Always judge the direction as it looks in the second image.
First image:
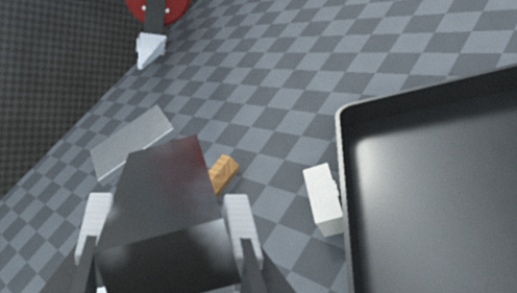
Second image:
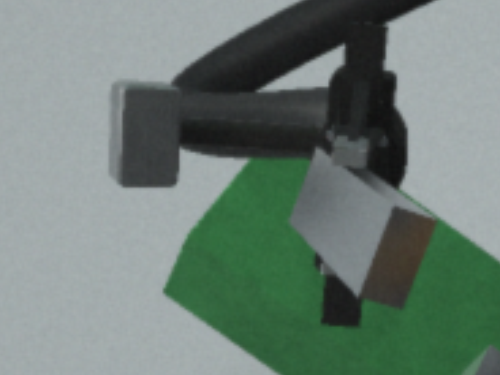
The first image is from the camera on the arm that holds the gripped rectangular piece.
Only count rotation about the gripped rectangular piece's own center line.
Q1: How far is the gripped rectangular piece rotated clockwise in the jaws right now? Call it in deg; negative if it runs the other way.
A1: 16
